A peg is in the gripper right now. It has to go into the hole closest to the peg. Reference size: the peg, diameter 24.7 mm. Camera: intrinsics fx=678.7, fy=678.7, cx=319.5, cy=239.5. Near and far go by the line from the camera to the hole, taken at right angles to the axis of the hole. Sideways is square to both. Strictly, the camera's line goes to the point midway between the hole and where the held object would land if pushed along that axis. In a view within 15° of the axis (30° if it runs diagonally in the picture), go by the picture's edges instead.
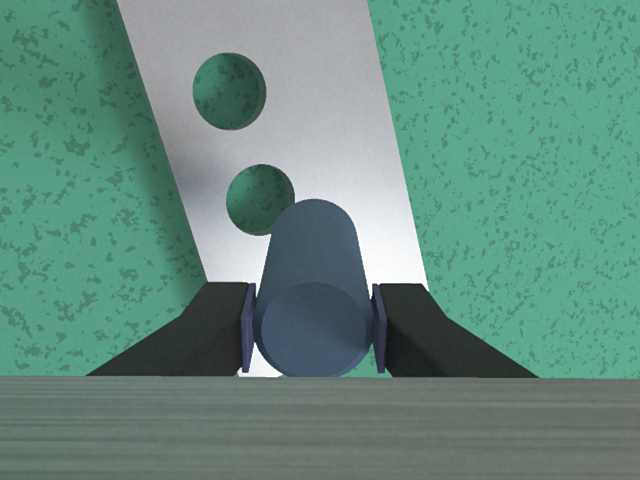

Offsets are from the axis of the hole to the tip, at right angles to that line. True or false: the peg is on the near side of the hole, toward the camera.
False
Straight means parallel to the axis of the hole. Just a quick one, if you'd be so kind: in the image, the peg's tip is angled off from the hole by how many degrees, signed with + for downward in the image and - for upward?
-14.5°
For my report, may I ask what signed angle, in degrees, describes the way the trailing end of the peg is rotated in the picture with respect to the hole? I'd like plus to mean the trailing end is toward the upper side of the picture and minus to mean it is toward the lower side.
-14.5°
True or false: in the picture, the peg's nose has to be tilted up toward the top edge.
False
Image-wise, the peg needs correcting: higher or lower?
Higher
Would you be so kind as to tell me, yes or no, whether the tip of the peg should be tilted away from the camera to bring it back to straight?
No
